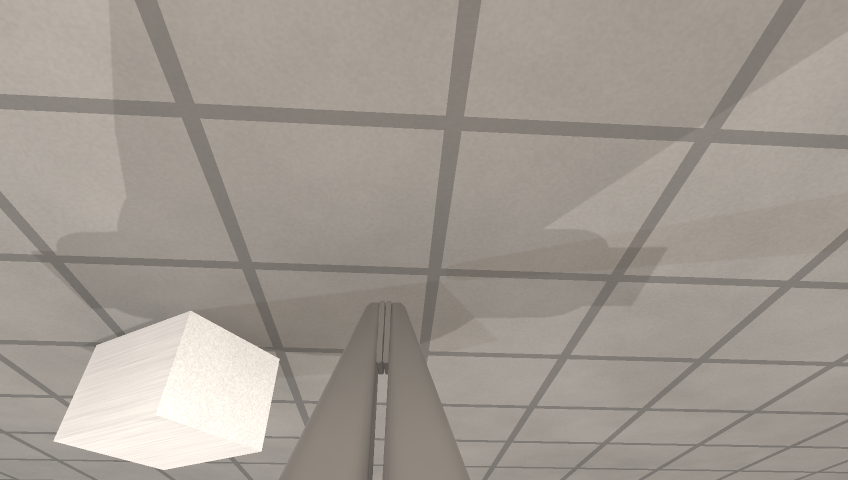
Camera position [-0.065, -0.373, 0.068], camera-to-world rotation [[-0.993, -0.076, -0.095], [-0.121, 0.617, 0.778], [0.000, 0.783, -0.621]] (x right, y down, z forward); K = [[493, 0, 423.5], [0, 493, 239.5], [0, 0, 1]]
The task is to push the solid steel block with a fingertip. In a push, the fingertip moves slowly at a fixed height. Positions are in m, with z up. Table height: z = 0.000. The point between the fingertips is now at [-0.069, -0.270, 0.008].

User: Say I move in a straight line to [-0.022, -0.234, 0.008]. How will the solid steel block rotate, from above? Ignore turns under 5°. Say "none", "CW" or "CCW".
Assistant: none
